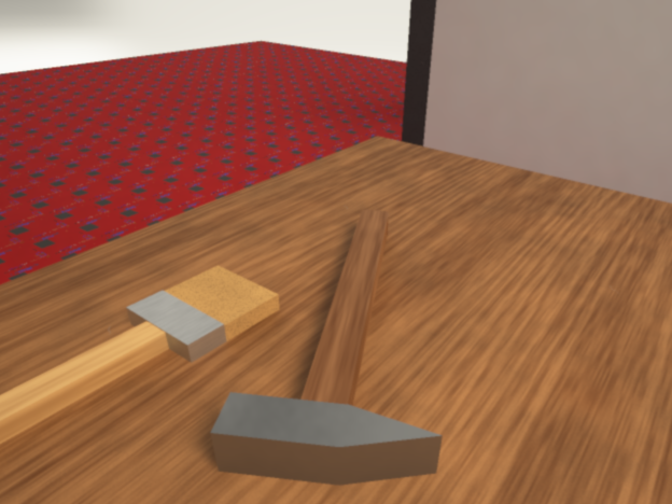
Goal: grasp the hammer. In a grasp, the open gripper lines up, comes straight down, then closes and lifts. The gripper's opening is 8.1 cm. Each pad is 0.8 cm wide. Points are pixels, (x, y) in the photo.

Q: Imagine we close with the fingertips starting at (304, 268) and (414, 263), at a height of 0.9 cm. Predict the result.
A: It swings in the fingers, since they grip too far from its center of mass.
